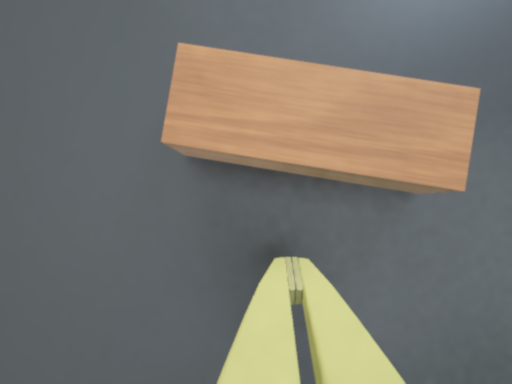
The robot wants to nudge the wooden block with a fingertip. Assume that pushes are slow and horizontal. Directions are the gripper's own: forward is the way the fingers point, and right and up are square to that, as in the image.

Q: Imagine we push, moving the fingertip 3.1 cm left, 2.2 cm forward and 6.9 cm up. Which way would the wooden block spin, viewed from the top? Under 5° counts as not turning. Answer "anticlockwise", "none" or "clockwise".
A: clockwise
